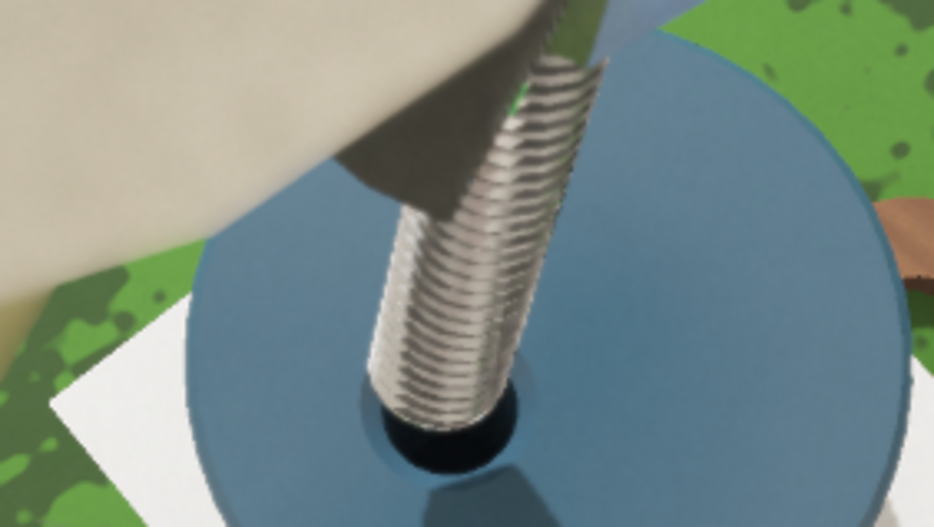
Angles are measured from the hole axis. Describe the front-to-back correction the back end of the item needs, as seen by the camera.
Leaning toward the camera
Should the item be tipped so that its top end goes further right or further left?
left
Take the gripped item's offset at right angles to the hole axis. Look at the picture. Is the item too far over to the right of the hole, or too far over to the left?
left
